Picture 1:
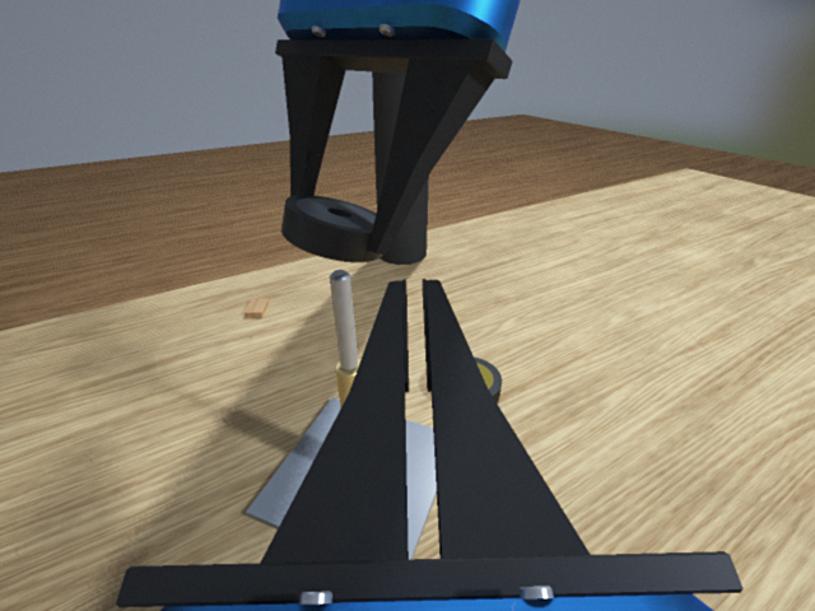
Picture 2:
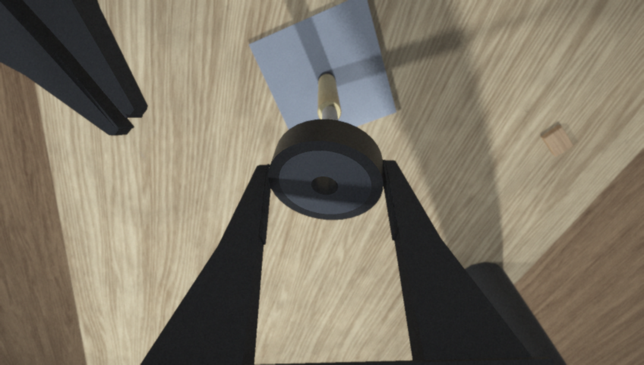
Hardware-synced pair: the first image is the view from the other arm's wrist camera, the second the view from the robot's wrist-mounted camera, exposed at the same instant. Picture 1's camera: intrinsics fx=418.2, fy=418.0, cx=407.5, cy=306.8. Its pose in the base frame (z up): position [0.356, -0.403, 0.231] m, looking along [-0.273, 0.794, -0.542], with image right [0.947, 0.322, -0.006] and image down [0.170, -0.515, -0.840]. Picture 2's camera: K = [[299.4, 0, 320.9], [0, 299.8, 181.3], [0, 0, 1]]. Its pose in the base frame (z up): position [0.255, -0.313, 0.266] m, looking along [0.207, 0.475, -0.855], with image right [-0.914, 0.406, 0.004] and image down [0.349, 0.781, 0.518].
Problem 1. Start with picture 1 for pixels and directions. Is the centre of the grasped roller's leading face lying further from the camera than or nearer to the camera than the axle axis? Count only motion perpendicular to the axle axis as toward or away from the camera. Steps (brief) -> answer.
Picture 1: leading end at (333, 241), axle at (339, 272)
Picture 2: leading end at (328, 162), axle at (332, 151)
Let g be the gap along the axis, d the offset away from picture 1's camera, and s the offset to the right in picture 1
s ≈ -1.1 mm
In picture 1 it looks 12.8 mm out along the axis: 0.89 g + 0.46 d = 12.8
In picture 2 it looks -2.1 mm across the axis (right is positive): 0.75 d - 0.67 s = -2.1
Solving: g = 16.3 mm, d = -3.8 mm
=> nearer
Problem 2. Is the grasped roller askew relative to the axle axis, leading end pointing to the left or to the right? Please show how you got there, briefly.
Leading end at (333, 241)
10 mm back along its center line: (338, 218)
If it were straight, that would be at (330, 218)
The difference has a component of 7.4 px to the right
At about 2.52 px/mm, that's 7.4 / 2.52 = 2.9 mm
Its rear end leans asin(2.9 / 10) = 17° that way, so its leading end points to the left
=> left
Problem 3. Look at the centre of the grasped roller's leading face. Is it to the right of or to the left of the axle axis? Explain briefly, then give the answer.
Leading end at (333, 241), axle at (339, 272)
Gap along the axis ≈ 16.4 mm
Pushed straight on, it lands at (337, 276)
Its miss has a component of 2.6 px to the left
Scale that way ≈ 2.31 px/mm
Offset = 2.6 / 2.31 = 1.1 mm
=> left
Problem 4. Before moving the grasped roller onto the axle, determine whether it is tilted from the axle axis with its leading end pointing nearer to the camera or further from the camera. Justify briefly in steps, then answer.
Leading end at (333, 241)
10 mm back along its center line: (338, 218)
If it were straight, that would be at (330, 218)
The difference has a component of 0.5 px further from the camera
At about 0.89 px/mm, that's 0.5 / 0.89 = 0.6 mm
Its rear end leans asin(0.6 / 10) = 3° that way, so its leading end points nearer to the camera
=> nearer
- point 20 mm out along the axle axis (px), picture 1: (334, 230)
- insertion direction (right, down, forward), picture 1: [0.01, 0.84, 0.54]
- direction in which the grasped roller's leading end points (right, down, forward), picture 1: [-0.27, 0.86, 0.42]
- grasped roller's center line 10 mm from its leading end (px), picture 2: (325, 180)
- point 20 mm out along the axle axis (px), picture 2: (334, 173)
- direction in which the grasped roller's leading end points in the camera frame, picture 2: [0.12, -0.73, 0.67]
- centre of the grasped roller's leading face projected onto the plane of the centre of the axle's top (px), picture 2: (327, 145)
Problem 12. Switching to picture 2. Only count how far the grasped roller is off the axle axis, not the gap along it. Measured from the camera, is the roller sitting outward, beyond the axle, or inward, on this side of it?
Inward
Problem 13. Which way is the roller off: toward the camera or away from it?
Toward the camera, 3.3 mm.
